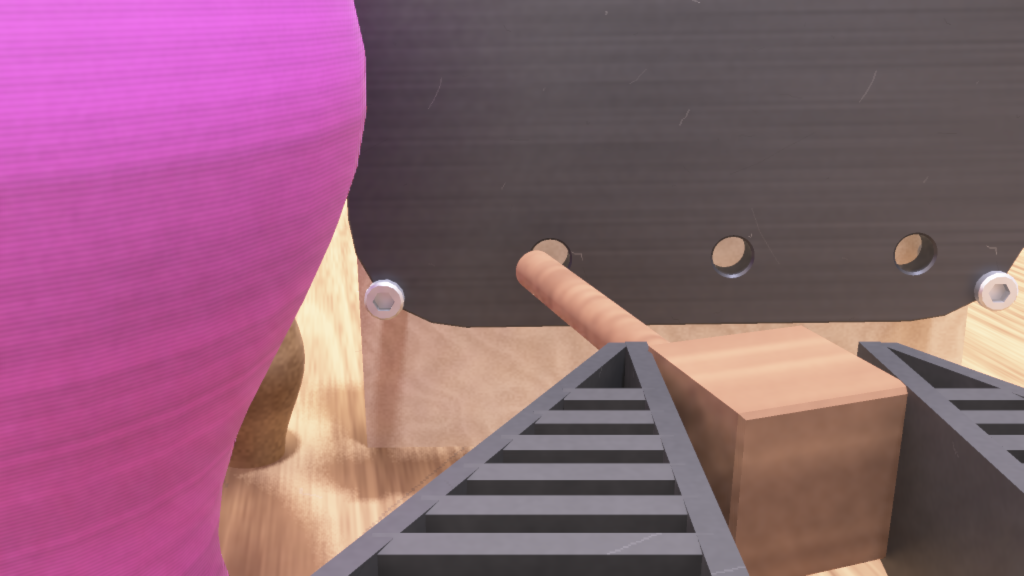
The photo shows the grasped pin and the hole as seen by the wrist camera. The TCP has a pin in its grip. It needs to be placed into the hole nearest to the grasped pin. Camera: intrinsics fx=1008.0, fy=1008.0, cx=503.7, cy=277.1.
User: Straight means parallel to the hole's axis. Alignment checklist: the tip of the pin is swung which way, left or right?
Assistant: left

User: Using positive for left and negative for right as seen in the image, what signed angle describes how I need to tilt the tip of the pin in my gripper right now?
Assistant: -20°

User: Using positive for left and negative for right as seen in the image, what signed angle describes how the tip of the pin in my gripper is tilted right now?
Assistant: 20°

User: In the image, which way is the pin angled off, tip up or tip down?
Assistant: Tip up

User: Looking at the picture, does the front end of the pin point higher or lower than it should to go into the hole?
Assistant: higher

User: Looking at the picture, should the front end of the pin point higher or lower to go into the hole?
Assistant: lower

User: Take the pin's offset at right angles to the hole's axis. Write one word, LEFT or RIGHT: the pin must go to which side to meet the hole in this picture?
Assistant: RIGHT

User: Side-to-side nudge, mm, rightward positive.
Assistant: 3 mm

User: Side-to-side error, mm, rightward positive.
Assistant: -3 mm

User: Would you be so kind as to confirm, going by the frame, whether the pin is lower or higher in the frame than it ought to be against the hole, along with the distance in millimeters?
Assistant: Higher, 1 mm
